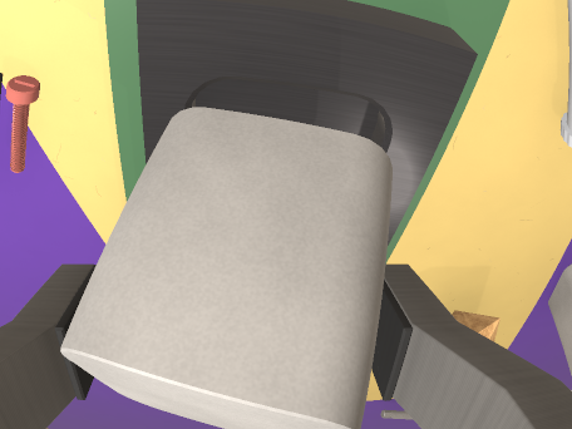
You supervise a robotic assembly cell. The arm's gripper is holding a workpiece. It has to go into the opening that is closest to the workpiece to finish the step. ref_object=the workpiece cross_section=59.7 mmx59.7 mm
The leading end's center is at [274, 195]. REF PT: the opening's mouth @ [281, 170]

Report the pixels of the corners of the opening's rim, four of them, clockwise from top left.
[190, 78], [397, 107], [345, 241], [189, 224]

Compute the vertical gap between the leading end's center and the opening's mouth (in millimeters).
20.8

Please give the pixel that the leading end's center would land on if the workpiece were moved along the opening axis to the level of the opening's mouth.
[274, 153]

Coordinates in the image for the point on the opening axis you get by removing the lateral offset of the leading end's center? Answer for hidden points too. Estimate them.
[282, 213]

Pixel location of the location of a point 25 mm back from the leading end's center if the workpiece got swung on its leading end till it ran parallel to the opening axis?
[273, 262]

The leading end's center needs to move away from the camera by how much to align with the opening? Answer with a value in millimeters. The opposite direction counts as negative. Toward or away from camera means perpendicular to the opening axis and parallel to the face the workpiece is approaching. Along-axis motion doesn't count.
7.5

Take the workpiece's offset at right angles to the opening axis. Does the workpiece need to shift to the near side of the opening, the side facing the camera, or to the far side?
far

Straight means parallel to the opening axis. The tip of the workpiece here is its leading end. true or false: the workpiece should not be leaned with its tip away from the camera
false

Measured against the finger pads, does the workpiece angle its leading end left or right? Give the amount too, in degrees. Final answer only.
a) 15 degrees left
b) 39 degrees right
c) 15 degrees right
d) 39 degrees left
c

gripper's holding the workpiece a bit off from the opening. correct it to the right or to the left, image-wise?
to the right

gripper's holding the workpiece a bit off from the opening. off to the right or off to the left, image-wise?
to the left

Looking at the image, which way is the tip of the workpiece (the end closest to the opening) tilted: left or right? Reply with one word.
right

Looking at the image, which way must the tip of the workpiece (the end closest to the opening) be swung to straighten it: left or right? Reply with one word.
left

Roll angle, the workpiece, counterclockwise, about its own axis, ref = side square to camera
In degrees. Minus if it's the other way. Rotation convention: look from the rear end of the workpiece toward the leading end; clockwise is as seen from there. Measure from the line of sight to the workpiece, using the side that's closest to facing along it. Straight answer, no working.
7

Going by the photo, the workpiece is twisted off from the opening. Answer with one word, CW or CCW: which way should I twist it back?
CW

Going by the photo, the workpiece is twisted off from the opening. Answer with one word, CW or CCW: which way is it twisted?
CCW
